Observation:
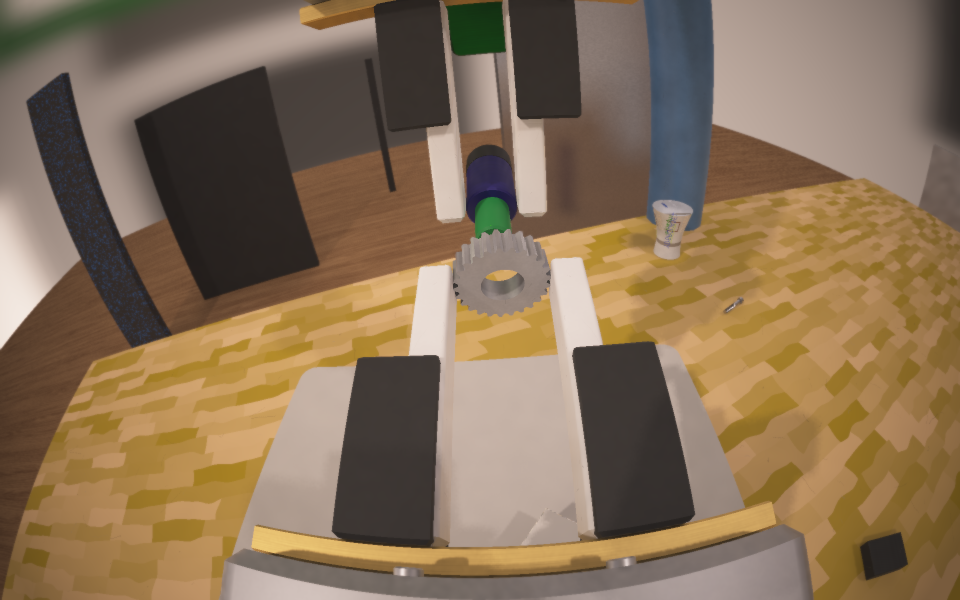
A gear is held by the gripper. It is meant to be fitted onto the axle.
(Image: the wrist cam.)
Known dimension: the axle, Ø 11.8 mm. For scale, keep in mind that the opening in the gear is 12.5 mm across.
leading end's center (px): [499, 266]
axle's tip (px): [494, 241]
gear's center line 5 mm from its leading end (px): [501, 278]
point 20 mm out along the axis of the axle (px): [497, 288]
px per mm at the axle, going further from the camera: 2.4
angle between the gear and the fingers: 4 degrees
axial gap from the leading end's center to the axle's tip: 11.5 mm
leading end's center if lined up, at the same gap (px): [495, 267]
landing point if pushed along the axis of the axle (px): [497, 240]
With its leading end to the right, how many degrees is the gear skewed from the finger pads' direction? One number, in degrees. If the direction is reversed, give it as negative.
-4
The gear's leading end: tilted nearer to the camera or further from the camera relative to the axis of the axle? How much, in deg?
1 degree further
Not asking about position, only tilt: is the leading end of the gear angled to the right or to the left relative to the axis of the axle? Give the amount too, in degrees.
3 degrees left
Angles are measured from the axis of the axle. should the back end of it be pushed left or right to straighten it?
left
